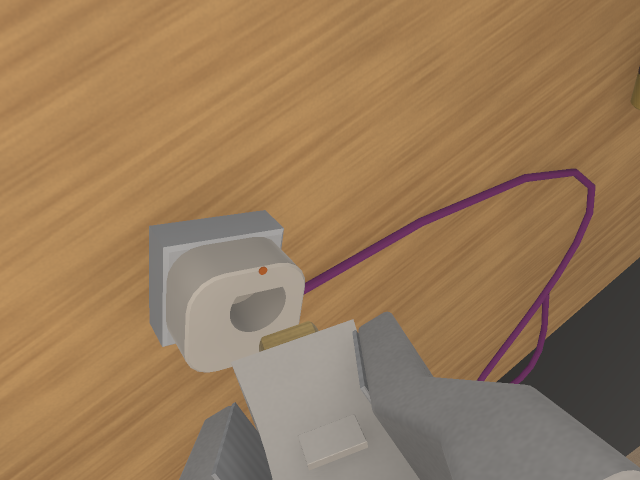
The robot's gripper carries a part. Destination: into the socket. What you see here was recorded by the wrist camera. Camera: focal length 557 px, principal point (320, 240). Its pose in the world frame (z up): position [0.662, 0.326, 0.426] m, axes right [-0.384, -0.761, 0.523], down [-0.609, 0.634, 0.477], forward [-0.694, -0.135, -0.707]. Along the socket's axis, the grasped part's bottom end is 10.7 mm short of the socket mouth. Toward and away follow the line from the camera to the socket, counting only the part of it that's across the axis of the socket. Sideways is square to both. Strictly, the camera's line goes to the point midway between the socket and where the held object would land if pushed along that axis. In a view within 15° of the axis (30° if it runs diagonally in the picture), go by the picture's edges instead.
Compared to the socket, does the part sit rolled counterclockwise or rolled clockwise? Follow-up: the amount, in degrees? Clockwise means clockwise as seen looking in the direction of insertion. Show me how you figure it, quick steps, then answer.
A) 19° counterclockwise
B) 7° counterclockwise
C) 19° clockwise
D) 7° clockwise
Across its leading end, its midline runs from (260, 350) to (316, 330)
Matched to the socket, that would run from (259, 343) to (316, 337)
So it's rolled about 19° counterclockwise
=> A

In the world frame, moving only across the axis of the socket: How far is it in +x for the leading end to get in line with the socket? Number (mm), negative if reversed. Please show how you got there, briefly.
Move right ≈ -0.5 mm, along [-0.03, -1.00, 0.00]
Move away from the camera ≈ -3.5 mm, along [-1.00, 0.03, 0.00]
x: -0.5 × -0.03 + -3.5 × -1.0 = 3.5 mm
=> 3.5

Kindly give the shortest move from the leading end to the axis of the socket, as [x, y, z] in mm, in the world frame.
[3.5, 0.4, 0.0]

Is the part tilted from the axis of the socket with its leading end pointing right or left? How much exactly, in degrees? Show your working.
Leading end at (288, 340)
30 mm back along its center line: (332, 453)
If it were straight, that would be at (367, 438)
The difference has a component of 36.5 px left
At about 5.56 px/mm, that's 36.5 / 5.56 = 6.6 mm
Its rear end leans asin(6.6 / 30) = 13° that way, so its leading end points right
=> Right, 13°

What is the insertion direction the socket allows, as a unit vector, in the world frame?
[0.00, 0.00, -1.00]

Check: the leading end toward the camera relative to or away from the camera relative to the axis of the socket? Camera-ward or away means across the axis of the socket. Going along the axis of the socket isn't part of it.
Away

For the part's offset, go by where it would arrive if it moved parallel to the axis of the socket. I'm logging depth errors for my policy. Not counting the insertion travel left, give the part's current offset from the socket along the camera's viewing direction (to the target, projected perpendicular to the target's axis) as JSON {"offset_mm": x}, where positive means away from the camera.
{"offset_mm": 3.5}

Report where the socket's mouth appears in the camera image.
(258, 306)

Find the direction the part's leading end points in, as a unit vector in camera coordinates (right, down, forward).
[-0.31, -0.54, 0.78]

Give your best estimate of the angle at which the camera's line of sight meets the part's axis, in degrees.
46°

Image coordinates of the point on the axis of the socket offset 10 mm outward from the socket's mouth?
(278, 332)

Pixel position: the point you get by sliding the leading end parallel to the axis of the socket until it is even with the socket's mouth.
(266, 313)
